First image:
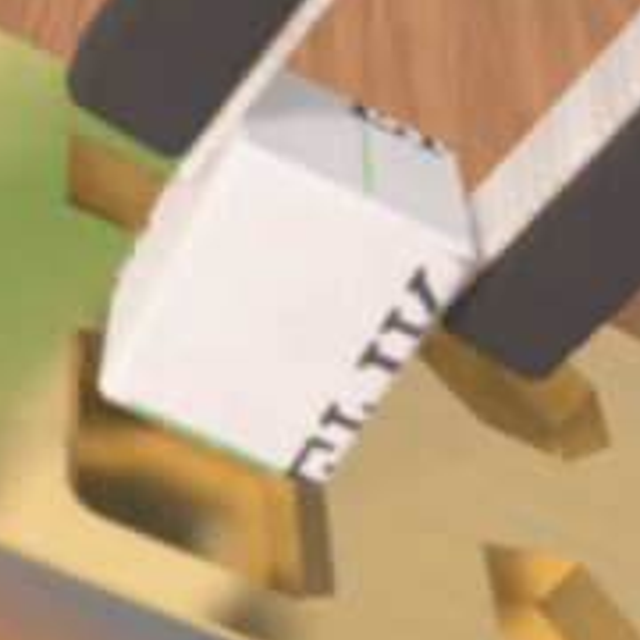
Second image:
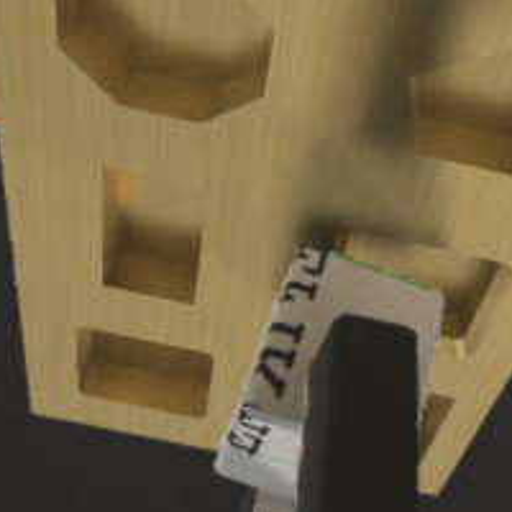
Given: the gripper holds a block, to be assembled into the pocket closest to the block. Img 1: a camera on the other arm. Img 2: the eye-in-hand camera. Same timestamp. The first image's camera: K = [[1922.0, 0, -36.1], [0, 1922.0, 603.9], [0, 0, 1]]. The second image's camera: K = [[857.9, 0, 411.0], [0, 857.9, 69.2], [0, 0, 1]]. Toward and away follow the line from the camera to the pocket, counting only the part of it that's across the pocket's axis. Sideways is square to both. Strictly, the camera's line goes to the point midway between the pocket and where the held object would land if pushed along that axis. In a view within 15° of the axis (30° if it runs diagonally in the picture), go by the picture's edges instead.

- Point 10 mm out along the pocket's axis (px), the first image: (260, 381)
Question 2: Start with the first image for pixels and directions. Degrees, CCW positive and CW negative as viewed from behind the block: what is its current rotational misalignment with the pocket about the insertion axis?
-6°
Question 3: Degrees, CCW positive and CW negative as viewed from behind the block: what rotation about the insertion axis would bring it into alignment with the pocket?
6°
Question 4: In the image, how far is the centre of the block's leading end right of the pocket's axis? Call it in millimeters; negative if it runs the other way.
-3
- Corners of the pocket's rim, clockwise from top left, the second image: (351, 237), (503, 271), (461, 352), (325, 322)
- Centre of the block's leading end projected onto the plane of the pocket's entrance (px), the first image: (198, 406)
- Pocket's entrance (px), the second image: (409, 298)
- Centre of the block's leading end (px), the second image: (355, 300)
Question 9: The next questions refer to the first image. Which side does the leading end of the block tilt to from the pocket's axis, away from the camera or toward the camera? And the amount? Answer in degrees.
Toward, 4 deg
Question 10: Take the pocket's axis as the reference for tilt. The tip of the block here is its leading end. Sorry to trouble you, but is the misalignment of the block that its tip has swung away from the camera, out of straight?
No
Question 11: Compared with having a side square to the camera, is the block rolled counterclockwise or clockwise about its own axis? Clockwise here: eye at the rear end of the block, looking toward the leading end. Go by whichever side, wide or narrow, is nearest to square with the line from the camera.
Counterclockwise
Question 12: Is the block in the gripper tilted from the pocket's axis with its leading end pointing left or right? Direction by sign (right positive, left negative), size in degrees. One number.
5
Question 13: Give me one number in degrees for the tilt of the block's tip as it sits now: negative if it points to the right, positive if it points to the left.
-5°
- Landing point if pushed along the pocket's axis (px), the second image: (357, 286)
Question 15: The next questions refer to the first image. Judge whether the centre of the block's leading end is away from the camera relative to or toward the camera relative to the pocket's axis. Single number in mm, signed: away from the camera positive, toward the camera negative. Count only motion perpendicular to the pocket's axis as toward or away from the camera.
8
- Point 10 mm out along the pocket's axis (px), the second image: (403, 357)
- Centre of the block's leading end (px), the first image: (212, 386)
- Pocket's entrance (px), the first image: (200, 462)
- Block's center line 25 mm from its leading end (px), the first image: (351, 151)
